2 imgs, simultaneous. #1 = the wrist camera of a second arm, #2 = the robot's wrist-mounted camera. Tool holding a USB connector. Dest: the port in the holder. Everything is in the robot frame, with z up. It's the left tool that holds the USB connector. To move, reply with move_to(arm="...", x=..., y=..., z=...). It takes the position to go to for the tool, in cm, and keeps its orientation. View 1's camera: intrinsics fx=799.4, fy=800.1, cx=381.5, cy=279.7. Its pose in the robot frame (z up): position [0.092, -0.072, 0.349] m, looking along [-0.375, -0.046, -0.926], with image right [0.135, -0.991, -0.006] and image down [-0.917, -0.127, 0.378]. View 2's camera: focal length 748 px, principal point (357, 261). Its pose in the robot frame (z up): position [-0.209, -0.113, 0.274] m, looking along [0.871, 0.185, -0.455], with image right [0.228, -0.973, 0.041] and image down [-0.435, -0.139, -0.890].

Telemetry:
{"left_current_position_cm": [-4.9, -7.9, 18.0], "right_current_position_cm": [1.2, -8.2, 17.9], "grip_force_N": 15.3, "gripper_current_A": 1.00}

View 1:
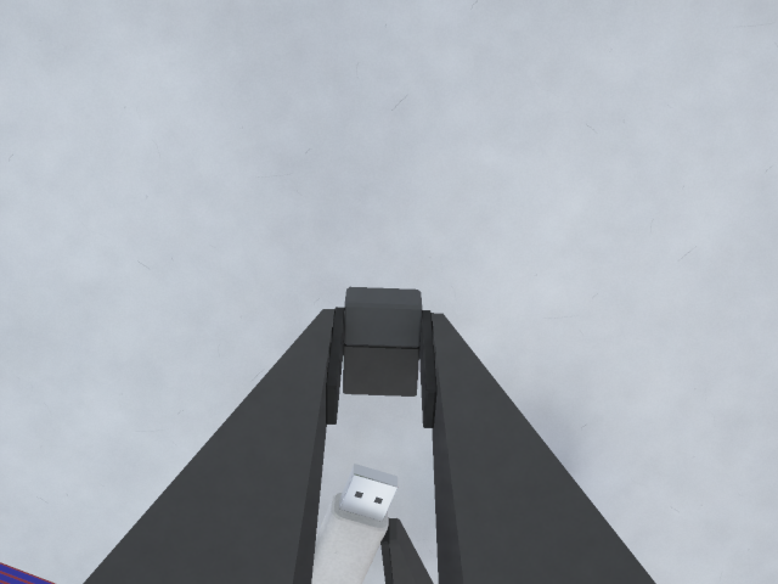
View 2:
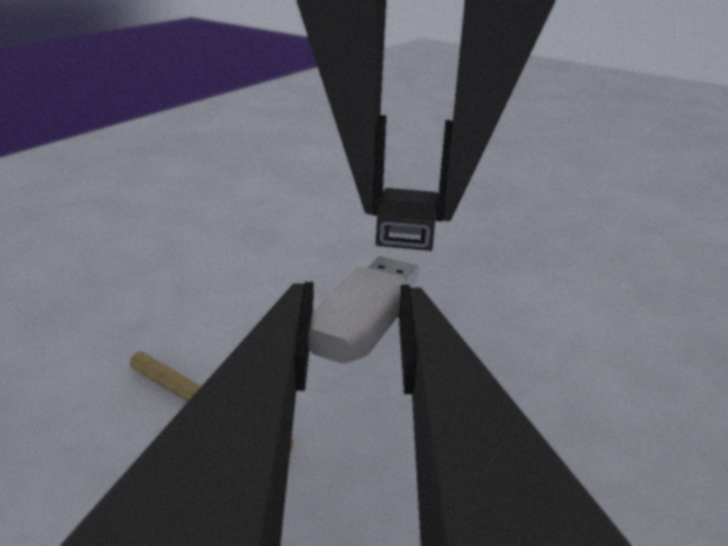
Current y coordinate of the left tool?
-7.9

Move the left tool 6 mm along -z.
move_to(arm="left", x=-4.9, y=-7.9, z=17.4)

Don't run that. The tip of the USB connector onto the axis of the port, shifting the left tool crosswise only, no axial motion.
move_to(arm="left", x=-4.9, y=-7.9, z=17.8)
